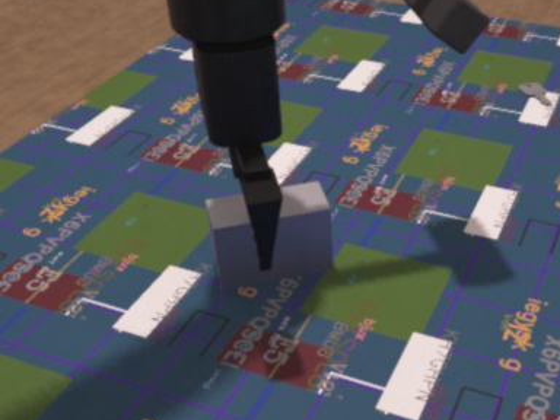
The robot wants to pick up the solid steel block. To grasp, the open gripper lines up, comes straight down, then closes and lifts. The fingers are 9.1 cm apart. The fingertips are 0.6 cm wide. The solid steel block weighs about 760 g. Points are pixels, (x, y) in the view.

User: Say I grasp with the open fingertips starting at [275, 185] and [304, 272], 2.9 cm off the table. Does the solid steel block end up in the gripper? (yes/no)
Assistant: yes
